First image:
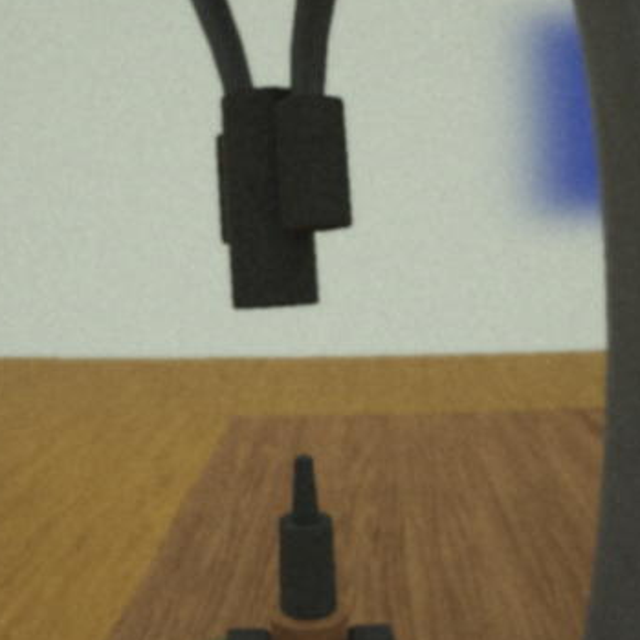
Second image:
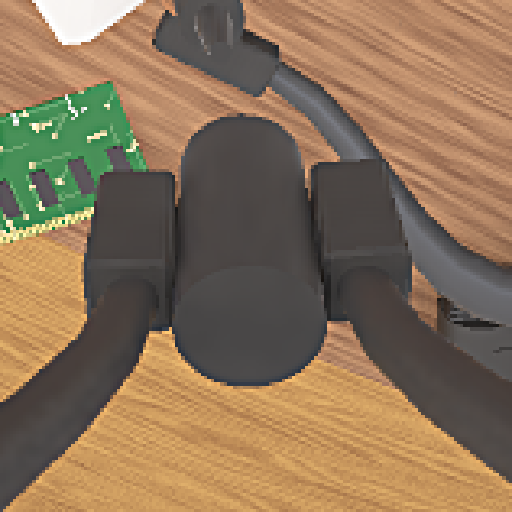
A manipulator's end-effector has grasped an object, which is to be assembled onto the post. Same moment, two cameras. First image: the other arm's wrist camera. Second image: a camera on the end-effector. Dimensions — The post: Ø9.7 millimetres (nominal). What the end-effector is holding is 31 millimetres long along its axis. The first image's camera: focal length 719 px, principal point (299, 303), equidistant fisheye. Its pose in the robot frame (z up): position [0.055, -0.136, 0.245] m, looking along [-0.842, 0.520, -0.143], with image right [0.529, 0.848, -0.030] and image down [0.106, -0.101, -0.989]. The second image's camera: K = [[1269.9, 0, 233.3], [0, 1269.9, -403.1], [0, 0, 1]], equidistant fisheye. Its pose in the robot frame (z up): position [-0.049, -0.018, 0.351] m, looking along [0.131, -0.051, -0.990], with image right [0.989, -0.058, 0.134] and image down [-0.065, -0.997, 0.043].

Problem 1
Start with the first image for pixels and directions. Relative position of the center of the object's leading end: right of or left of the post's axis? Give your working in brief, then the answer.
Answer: Leading end at (276, 306), post at (303, 457)
Gap along the axis ≈ 24.0 mm
Pushed straight on, it lands at (282, 461)
Its miss has a component of 21.5 px left
Scale that way ≈ 6.48 px/mm
Offset = 21.5 / 6.48 = 3.3 mm
Final answer: Left
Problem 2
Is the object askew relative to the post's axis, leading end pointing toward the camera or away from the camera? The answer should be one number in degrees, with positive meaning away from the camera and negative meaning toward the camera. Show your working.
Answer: If it were straight, the object would be seen about 83° from end-on
It's seen about 88° from end-on
Its back end leans 88 - 83 = 5° away from the camera, so its leading end points toward the camera
Final answer: -5
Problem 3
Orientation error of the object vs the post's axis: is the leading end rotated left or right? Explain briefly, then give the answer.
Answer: Leading end at (276, 306)
30 mm back along its center line: (263, 107)
If it were straight, that would be at (269, 103)
The difference has a component of 6.0 px left
At about 6.76 px/mm, that's 6.0 / 6.76 = 0.9 mm
Its back end leans asin(0.9 / 30) = 2° that way, so its leading end points right
Final answer: Right
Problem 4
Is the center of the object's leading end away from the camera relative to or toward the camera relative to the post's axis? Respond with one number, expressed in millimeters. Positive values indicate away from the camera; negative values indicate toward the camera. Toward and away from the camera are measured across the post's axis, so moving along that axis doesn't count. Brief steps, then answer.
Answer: The first image: leading end at (276, 306), post at (303, 457)
The second image: leading end at (241, 166), post at (220, 52)
Let g be the gap along the axis, d the offset away from the first image's camera, and s the offset to the right in the first image
s ≈ -3.3 mm
In the first image it looks 22.1 mm out along the axis: 0.95 g + 0.32 d + 0.01 s = 22.1
In the second image it looks -0.9 mm across the axis (right is positive): -0.76 d + 0.65 s = -0.9
Solving: g = 23.8 mm, d = -1.6 mm
Final answer: -1.6
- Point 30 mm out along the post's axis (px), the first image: (297, 264)
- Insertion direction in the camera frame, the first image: [0.03, 0.99, 0.11]
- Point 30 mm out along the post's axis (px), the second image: (249, 161)
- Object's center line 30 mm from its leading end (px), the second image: (249, 319)
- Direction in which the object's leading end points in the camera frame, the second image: [-0.02, -0.02, 1.00]
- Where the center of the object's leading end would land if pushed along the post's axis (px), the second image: (219, 79)
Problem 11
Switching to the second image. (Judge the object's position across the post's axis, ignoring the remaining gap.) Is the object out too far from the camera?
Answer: Yes
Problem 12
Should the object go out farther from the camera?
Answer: No
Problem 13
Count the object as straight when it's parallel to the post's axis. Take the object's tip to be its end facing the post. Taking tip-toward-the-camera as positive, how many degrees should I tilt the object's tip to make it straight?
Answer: 2 degrees
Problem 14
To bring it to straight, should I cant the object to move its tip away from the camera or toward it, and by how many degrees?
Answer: Tip toward the camera, 2°
